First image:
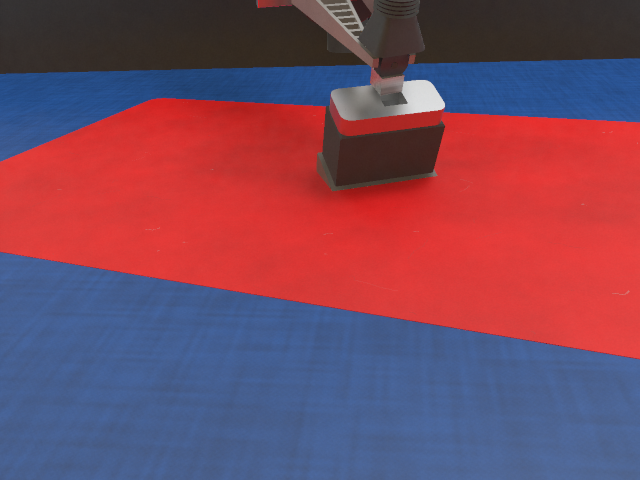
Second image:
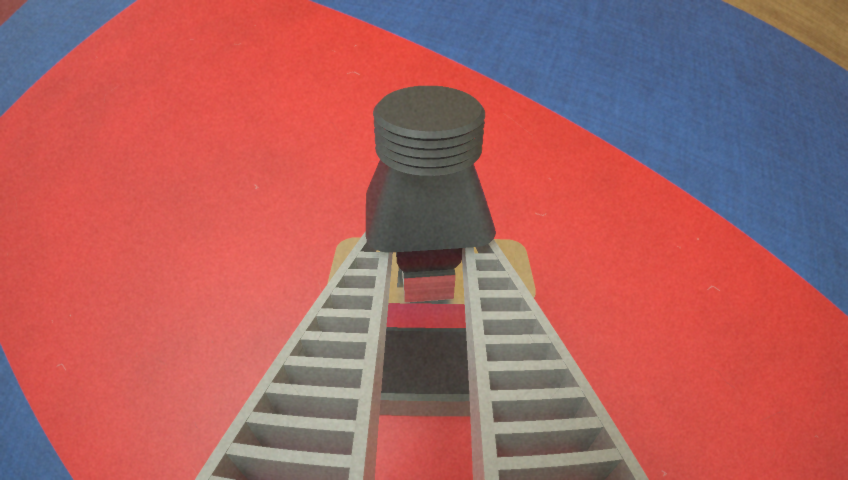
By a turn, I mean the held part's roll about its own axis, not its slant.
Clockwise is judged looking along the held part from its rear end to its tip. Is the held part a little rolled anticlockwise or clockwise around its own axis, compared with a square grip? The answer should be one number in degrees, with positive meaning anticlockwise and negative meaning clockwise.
6
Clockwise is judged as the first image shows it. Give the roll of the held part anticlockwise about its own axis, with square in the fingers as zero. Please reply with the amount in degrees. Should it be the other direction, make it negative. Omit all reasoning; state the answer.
6
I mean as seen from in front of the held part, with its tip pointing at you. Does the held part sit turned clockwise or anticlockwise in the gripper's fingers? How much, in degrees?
Clockwise, 6 degrees
